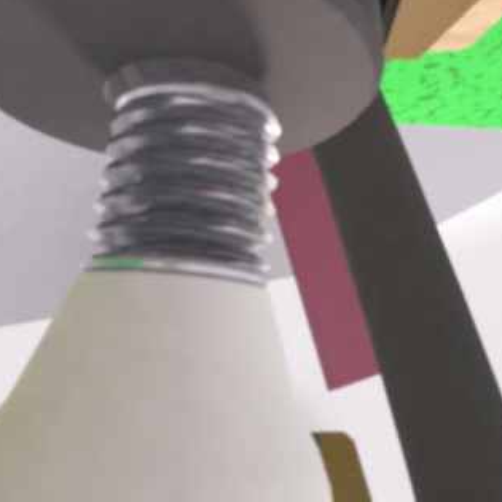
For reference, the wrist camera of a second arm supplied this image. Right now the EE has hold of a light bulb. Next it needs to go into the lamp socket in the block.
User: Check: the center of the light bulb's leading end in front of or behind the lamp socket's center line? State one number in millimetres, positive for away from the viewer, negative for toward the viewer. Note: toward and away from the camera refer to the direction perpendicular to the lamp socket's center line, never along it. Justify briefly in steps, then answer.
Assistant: Leading end at (199, 113), lamp socket at (188, 102)
Gap along the axis ≈ 3.6 mm
Pushed straight in, it lands at (201, 93)
Its miss has a component of 10.3 px toward the viewer
Scale that way ≈ 2.98 px/mm
Offset = 10.3 / 2.98 = 3.5 mm
Answer: -3.5

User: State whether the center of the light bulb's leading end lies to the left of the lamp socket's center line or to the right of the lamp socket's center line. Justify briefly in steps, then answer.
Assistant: Leading end at (199, 113), lamp socket at (188, 102)
Gap along the axis ≈ 3.6 mm
Pushed straight in, it lands at (201, 93)
Its miss has a component of 11.7 px to the right
Scale that way ≈ 6.27 px/mm
Offset = 11.7 / 6.27 = 1.9 mm
Answer: right

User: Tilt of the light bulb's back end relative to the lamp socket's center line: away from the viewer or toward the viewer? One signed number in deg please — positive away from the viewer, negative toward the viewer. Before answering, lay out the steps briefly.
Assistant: Leading end at (199, 113)
30 mm back along its center line: (171, 316)
If it were straight, that would be at (183, 315)
The difference has a component of 2.4 px away from the viewer
At about 1.01 px/mm, that's 2.4 / 1.01 = 2.4 mm
Its back end leans asin(2.4 / 30) = 5° that way, so its leading end points toward the viewer
Answer: +5

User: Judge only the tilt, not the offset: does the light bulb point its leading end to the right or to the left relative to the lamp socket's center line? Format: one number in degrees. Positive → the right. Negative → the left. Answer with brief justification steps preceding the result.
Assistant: Leading end at (199, 113)
30 mm back along its center line: (171, 316)
If it were straight, that would be at (183, 315)
The difference has a component of 11.7 px to the left
At about 7.62 px/mm, that's 11.7 / 7.62 = 1.5 mm
Its back end leans asin(1.5 / 30) = 3° that way, so its leading end points to the right
Answer: +3
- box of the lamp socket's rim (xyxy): [104, 58, 269, 136]
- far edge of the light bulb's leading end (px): (197, 138)
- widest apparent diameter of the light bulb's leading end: 153 px
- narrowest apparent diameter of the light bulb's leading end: 59 px
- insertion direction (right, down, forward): [0.00, -0.89, 0.45]
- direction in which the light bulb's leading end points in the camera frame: [0.06, -0.92, 0.39]
